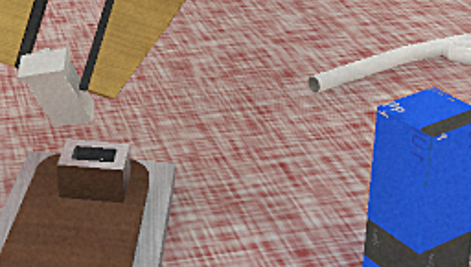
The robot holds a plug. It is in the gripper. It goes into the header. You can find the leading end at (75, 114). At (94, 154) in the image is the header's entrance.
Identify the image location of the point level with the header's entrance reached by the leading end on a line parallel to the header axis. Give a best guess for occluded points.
(76, 144)
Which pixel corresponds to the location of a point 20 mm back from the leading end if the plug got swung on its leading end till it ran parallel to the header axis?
(72, 48)
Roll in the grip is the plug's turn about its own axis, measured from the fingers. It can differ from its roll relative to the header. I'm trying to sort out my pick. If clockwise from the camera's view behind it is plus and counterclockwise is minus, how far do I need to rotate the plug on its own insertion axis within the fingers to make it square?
14°
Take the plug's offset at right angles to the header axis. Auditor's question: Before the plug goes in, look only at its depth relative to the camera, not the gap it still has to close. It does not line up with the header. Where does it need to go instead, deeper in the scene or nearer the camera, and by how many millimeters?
Nearer the camera, 5.2 mm
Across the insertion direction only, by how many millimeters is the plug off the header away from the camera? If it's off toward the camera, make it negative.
+5.2 mm
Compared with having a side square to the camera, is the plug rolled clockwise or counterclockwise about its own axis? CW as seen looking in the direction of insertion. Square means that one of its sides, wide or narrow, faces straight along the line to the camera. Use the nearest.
Clockwise
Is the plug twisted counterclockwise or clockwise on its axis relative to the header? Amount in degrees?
0°
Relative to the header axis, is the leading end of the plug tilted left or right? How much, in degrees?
Right, 20°
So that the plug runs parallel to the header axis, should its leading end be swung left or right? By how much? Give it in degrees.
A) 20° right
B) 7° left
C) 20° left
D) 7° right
C
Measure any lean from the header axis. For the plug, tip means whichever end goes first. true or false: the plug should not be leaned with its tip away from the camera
true
